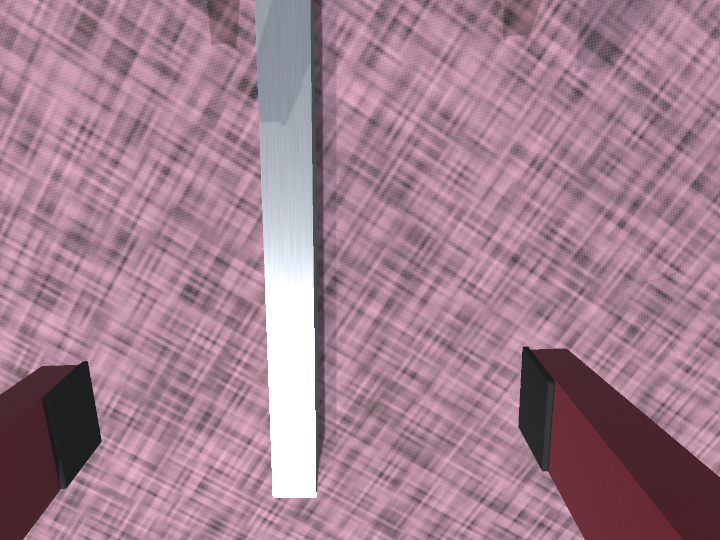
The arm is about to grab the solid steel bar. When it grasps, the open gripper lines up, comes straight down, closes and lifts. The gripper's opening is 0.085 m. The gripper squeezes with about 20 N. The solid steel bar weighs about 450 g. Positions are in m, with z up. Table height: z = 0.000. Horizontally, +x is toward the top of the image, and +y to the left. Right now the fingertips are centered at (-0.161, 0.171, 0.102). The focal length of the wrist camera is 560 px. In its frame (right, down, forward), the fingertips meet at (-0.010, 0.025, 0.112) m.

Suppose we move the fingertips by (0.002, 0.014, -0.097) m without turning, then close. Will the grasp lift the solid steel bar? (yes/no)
yes
